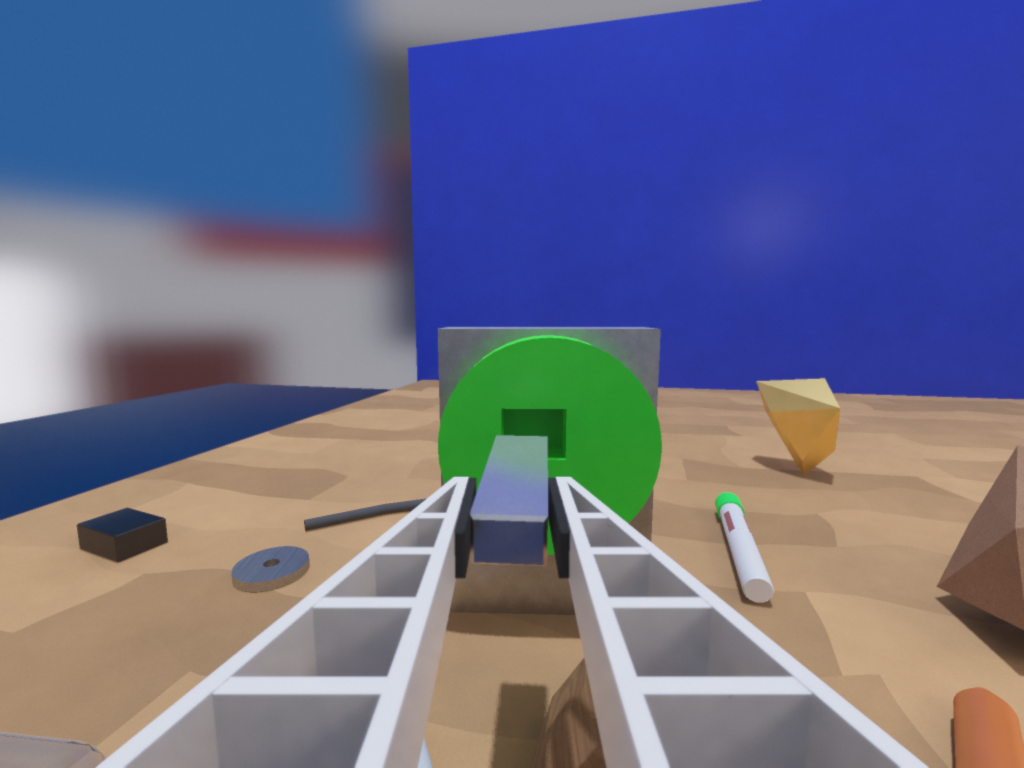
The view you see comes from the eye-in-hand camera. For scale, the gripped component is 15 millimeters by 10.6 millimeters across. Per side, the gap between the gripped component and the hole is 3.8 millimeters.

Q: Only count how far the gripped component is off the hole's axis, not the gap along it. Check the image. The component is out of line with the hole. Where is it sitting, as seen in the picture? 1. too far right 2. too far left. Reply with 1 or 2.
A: 2
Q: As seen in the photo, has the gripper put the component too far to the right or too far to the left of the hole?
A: It has put it too far to the left.
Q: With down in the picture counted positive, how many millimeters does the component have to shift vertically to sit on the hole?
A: 1 mm
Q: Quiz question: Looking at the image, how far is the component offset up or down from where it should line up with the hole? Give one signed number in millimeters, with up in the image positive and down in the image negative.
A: +1 mm
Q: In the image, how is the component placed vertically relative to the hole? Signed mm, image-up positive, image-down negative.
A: +1 mm
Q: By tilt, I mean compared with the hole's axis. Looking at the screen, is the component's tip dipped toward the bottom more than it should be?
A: No
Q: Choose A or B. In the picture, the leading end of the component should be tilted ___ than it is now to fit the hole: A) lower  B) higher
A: A
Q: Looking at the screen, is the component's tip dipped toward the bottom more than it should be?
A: No
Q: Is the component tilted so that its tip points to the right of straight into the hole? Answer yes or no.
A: yes
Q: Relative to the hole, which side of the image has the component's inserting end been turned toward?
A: Right
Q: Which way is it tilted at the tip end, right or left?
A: right
